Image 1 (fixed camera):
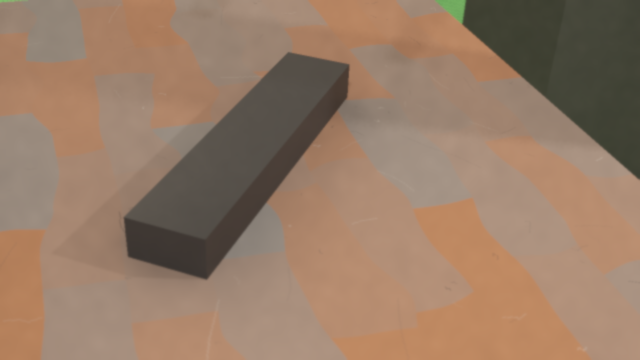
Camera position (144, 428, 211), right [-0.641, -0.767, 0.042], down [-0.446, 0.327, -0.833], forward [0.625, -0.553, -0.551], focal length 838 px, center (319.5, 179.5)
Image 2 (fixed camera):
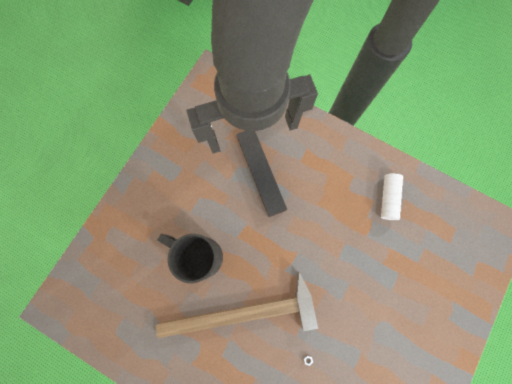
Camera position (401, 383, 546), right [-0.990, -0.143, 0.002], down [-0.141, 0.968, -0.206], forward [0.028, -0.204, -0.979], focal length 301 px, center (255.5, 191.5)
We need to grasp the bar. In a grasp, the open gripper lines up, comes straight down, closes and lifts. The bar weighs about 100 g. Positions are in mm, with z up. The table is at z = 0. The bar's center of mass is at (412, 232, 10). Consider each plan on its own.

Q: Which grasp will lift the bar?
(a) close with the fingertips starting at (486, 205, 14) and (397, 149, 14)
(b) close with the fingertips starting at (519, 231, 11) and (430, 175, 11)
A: (a)

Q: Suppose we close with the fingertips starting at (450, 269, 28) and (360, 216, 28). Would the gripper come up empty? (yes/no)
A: yes

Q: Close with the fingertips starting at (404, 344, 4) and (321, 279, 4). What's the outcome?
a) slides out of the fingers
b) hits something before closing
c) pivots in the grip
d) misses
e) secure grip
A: a

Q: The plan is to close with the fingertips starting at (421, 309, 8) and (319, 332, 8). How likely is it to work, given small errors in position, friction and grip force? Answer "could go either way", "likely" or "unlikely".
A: unlikely

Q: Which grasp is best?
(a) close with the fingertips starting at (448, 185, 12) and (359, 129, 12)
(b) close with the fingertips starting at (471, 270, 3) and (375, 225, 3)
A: (b)

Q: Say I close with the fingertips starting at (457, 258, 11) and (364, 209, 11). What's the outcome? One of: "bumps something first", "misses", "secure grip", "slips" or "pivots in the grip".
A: secure grip

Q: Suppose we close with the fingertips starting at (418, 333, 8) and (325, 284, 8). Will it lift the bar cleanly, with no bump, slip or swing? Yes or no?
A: Yes

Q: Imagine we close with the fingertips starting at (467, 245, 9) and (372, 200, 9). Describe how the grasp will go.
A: It's held firmly, and lifts cleanly.
